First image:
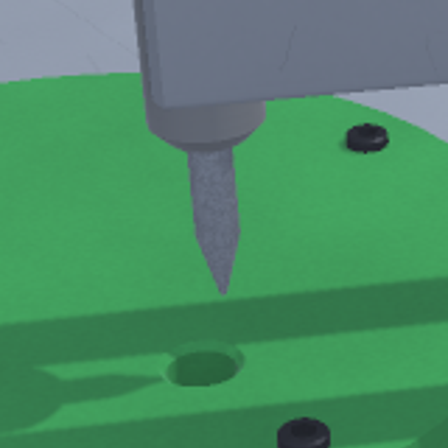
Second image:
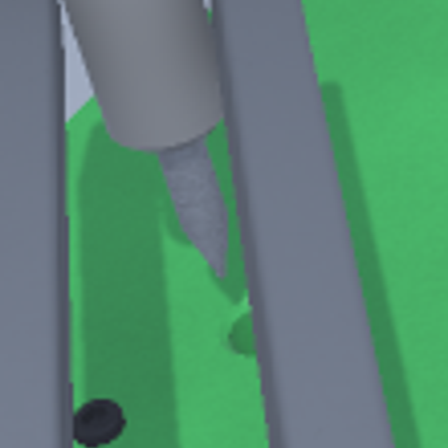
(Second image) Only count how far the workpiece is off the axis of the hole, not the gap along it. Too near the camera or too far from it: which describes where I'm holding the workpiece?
Too near the camera.

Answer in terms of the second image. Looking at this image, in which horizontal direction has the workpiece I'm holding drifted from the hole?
To the left.

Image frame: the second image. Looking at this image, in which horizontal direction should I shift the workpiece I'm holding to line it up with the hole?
To the right.

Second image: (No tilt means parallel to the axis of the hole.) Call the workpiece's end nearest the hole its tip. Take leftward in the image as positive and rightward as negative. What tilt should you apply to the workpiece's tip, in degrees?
-2.7°

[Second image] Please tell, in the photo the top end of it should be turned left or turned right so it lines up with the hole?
left
